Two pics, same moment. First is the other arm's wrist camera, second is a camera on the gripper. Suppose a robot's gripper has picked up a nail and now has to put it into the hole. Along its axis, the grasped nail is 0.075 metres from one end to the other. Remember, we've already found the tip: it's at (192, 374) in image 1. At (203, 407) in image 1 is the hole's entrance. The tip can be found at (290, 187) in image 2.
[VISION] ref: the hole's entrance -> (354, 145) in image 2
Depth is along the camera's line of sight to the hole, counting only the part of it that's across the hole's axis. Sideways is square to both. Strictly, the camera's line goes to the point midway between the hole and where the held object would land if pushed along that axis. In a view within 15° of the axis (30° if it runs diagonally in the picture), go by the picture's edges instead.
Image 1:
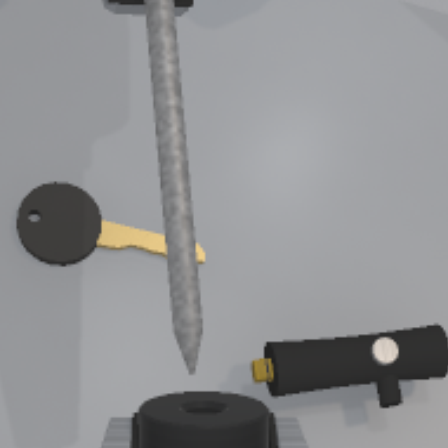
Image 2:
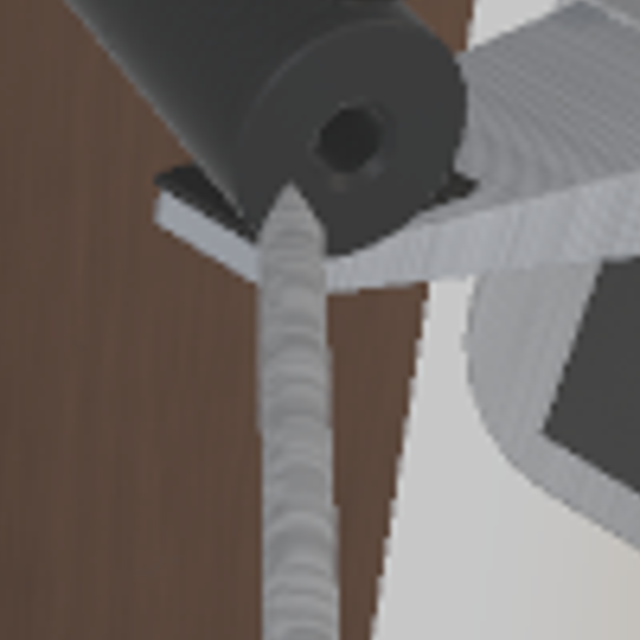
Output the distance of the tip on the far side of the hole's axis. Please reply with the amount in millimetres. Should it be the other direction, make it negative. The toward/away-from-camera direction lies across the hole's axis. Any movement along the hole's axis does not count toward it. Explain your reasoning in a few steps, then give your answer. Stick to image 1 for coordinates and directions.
Image 1: tip at (192, 374), hole at (203, 407)
Image 2: tip at (290, 187), hole at (354, 145)
Let g be the gap along the axis, d the offset away from image 1's camera, and s the offset to the right in image 1
s ≈ -1.9 mm
In image 1 it looks 5.2 mm out along the axis: 0.96 g + 0.27 d = 5.2
In image 2 it looks -1.1 mm out along the axis: 0.64 g - 0.61 d - 0.46 s = -1.1
Solving: g = 3.5 mm, d = 6.9 mm
=> 6.9
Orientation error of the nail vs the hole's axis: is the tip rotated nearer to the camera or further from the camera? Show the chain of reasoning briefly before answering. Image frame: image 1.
If it were straight, the nail would be seen about 76° from end-on
It's seen about 100° from end-on
Its rear end leans 100 - 76 = 24° further from the camera, so its tip points nearer to the camera
=> Nearer
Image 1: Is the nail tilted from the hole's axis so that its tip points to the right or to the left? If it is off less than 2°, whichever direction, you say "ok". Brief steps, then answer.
Tip at (192, 374)
50 mm back along its center line: (165, 75)
If it were straight, that would be at (193, 34)
The difference has a component of 30.8 px to the left
At about 6.48 px/mm, that's 30.8 / 6.48 = 4.8 mm
Its rear end leans asin(4.8 / 50) = 6° that way, so its tip points to the right
=> Right
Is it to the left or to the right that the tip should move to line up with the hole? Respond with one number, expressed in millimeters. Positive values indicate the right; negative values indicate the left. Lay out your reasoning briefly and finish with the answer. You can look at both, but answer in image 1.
Tip at (192, 374), hole at (203, 407)
Gap along the axis ≈ 3.5 mm
Pushed straight in, it lands at (192, 395)
Its miss has a component of 11.8 px to the left
Scale that way ≈ 6.29 px/mm
Offset = 11.8 / 6.29 = 1.9 mm
=> 1.9
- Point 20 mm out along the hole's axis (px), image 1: (205, 277)
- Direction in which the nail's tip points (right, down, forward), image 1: [0.09, 0.99, -0.07]
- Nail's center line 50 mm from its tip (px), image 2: (300, 602)
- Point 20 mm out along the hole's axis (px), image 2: (471, 276)
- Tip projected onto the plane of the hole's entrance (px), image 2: (271, 165)
